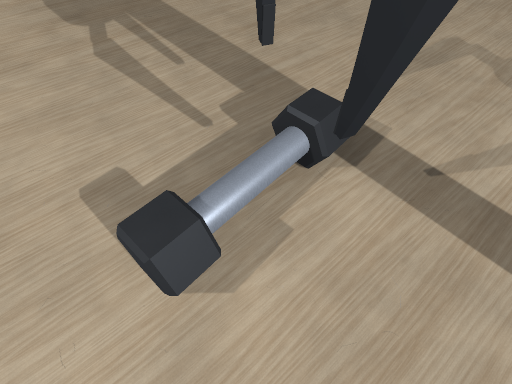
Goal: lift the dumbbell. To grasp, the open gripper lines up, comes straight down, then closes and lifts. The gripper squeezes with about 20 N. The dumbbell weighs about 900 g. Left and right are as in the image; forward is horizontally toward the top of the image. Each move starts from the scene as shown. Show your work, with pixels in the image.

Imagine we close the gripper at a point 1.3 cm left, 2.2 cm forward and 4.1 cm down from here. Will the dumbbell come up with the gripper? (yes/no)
Open fingertips: [250, 80] and [301, 156]
Their height above the table: 3.0 cm
Way in: clear.
The fingers overlap it by 1.7 cm from their tips.
They meet a corner or a slope.
That's too steep for friction to hold.
Answer: no

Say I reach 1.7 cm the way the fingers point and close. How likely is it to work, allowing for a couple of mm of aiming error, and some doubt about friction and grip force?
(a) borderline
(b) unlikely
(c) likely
Open fingertips: [266, 67] and [332, 153]
Their height above the table: 5.4 cm
Way in: clear.
Between the pads: nothing. They close 0.7 cm short of it.
Answer: b
